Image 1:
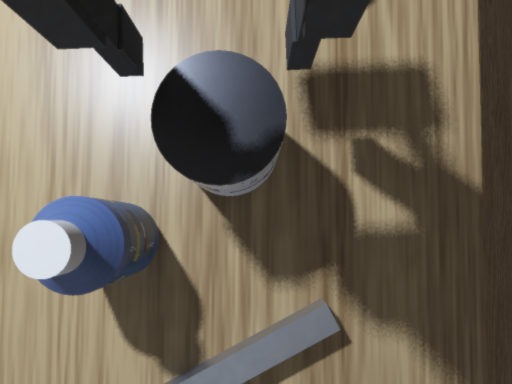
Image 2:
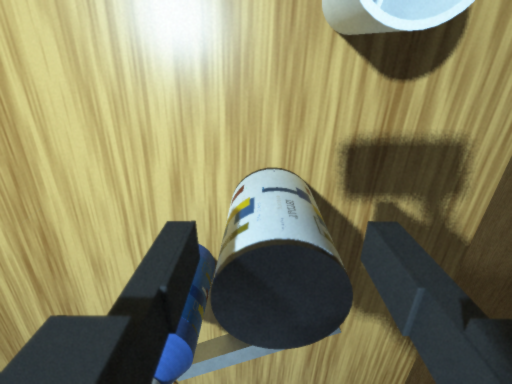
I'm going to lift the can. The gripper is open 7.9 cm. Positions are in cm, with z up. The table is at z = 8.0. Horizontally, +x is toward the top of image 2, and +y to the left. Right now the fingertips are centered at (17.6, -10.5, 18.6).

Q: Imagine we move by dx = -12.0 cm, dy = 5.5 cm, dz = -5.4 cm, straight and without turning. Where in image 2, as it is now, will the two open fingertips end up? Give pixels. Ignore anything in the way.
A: (162, 318) and (252, 319)

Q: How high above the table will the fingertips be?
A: 5.1 cm

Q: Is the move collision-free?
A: No.

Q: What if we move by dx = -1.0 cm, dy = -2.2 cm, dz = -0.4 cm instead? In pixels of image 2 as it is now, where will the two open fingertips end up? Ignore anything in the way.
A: (245, 251) and (401, 252)

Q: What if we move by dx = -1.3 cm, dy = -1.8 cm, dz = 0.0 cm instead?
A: (237, 261) and (396, 261)

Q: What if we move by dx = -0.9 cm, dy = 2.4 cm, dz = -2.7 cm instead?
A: (169, 226) and (302, 226)

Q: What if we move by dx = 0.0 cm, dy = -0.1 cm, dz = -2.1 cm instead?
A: (207, 217) and (350, 218)
